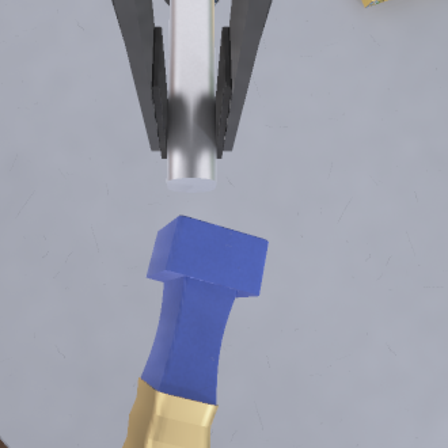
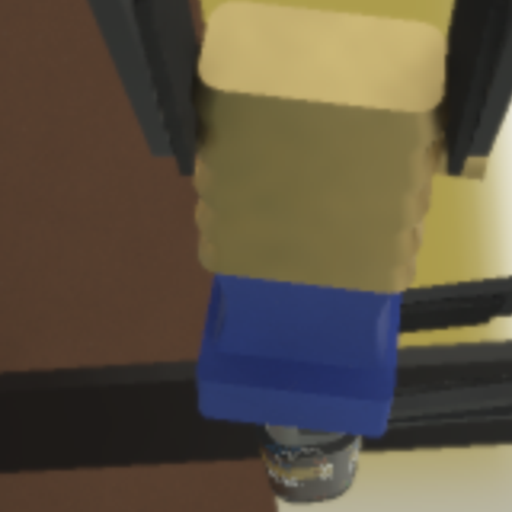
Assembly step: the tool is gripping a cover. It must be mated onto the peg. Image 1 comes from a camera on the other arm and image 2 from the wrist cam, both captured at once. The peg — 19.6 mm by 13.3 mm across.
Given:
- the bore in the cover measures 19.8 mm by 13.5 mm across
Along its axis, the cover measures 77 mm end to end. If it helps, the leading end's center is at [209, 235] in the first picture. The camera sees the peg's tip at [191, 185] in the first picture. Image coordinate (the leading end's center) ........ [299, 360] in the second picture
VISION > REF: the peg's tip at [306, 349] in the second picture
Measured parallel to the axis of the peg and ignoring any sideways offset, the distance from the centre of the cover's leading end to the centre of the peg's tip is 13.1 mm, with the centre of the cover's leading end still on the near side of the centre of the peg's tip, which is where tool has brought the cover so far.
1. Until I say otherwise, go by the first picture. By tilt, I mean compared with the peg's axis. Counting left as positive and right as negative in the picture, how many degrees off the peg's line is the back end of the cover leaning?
13°

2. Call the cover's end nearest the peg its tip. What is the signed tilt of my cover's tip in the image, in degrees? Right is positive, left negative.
13°
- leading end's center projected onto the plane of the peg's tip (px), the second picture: [301, 377]
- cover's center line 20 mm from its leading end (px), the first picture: [192, 313]

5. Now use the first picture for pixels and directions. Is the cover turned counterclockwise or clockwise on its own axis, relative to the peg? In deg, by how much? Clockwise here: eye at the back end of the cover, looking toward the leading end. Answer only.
14 degrees clockwise
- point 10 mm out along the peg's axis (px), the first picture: [191, 222]

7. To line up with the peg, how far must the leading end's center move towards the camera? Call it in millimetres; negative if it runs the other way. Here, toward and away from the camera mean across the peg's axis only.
1.5

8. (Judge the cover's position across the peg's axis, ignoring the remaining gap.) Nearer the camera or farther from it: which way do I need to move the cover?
Nearer the camera.
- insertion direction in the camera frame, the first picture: [0.00, -0.95, 0.32]
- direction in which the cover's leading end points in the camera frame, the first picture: [0.23, -0.90, 0.38]
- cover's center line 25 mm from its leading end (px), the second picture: [306, 283]

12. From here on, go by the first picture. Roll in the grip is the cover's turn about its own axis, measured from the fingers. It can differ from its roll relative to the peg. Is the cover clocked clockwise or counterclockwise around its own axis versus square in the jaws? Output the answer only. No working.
clockwise

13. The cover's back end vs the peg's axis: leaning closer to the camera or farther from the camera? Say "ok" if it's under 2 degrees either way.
closer

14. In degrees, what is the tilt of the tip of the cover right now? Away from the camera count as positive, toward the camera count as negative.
+5°
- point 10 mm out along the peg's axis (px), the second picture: [305, 335]
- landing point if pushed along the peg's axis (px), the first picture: [208, 186]

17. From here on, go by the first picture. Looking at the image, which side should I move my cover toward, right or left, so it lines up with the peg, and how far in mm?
Left, 4.6 mm

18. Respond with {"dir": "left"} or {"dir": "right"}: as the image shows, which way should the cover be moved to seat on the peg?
{"dir": "left"}
